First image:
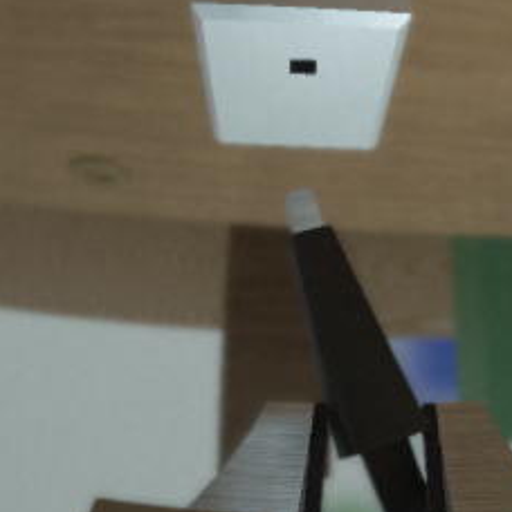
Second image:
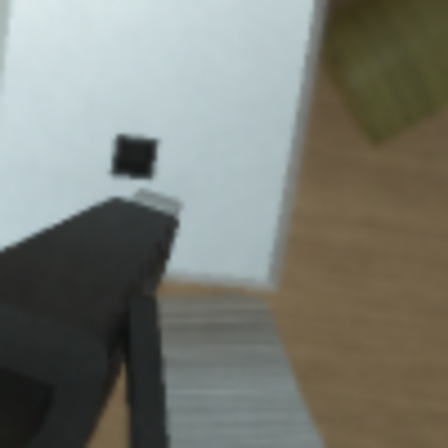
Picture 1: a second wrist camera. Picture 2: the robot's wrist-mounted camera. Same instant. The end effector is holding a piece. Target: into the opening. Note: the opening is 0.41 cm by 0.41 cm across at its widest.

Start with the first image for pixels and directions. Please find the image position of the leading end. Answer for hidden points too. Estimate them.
(297, 196)

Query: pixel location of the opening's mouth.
(303, 66)

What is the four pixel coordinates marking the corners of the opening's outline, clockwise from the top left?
(290, 58), (317, 60), (315, 74), (289, 73)

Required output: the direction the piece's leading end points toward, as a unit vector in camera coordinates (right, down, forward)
[-0.33, -0.84, 0.42]

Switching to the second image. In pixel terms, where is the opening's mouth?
(134, 157)

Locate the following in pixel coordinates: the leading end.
(155, 214)

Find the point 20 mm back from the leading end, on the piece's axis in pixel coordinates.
(83, 293)

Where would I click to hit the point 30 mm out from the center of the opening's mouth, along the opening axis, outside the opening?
(163, 265)

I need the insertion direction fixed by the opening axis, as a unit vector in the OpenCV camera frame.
[0.01, -0.15, 0.99]

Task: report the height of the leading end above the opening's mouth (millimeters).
21.2

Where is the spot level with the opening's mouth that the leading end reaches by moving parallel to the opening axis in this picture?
(136, 146)

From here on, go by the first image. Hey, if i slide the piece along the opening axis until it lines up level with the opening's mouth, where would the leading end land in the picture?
(302, 70)

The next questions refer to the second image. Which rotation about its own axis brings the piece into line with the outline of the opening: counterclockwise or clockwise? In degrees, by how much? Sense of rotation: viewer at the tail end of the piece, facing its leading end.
Can't tell exactly from this view: somewhere between 2° counterclockwise and 31° counterclockwise. A closer look or another angle would help.

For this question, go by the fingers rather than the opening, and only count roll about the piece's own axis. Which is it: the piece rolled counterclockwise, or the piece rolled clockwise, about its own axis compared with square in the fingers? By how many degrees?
Unclear from this view: somewhere between 25° clockwise and 4° counterclockwise. A closer look or another angle would help.

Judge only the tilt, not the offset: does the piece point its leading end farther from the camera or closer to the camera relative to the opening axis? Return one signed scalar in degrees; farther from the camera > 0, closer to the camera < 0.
+7

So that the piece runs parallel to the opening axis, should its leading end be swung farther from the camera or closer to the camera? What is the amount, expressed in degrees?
7° closer

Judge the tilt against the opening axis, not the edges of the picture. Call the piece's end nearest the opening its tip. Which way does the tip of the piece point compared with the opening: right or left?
Right

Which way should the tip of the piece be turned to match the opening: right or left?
Left

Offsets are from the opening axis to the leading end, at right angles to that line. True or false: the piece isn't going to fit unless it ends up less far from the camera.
False

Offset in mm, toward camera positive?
1.0 mm
